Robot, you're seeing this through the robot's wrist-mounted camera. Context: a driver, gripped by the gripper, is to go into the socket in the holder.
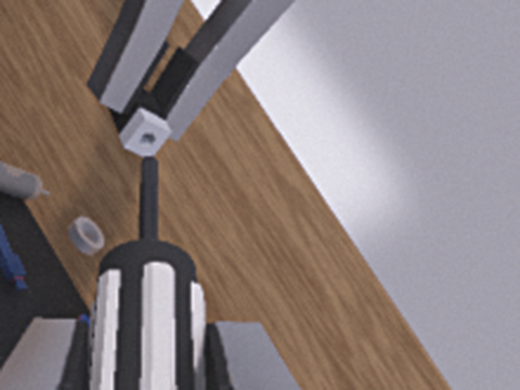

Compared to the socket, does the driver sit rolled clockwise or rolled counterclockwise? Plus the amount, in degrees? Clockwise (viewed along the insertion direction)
Unclear from this view: somewhere between 8° counterclockwise and 55° counterclockwise. A closer look or another angle would help.

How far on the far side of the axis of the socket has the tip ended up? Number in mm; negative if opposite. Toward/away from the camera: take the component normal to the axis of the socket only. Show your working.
Tip at [149, 161], socket at [147, 140]
Gap along the axis ≈ 30.1 mm
Pushed straight in, it lands at [121, 96]
Its miss has a component of 50.5 px towards the camera
Scale that way ≈ 2.9 px/mm
Offset = 50.5 / 2.9 = 17.4 mm
=> -17.4

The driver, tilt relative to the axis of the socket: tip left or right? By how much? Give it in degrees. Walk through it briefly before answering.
Tip at [149, 161]
50 mm back along its center line: [146, 325]
If it were straight, that would be at [216, 314]
The difference has a component of 68.1 px left
At about 5.17 px/mm, that's 68.1 / 5.17 = 13.2 mm
Its tail end leans asin(13.2 / 50) = 15° that way, so its tip points right
=> right, 15°

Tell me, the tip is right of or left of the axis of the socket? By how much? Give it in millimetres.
left, 1.9 mm

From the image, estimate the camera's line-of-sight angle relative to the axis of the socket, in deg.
38°

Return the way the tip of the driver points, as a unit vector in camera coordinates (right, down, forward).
[0.02, -0.75, 0.67]

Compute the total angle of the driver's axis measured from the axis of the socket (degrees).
16°
